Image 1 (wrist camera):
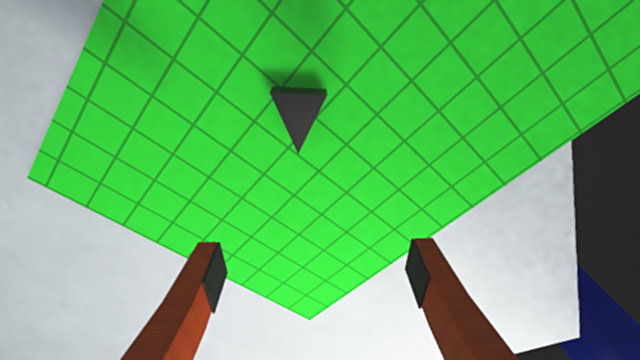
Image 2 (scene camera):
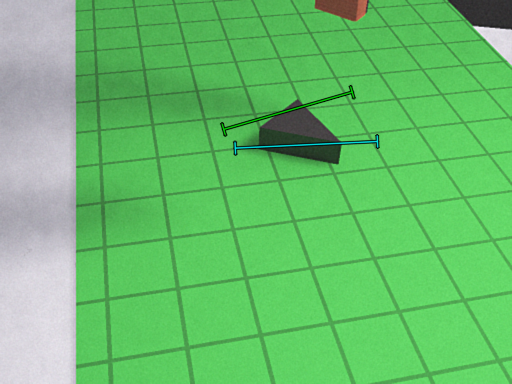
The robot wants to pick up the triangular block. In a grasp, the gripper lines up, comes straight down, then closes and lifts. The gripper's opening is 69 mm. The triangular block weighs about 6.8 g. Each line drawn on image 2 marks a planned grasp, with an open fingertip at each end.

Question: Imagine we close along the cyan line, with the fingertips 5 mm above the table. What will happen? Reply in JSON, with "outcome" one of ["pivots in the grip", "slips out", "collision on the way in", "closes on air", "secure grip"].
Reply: {"outcome": "secure grip"}
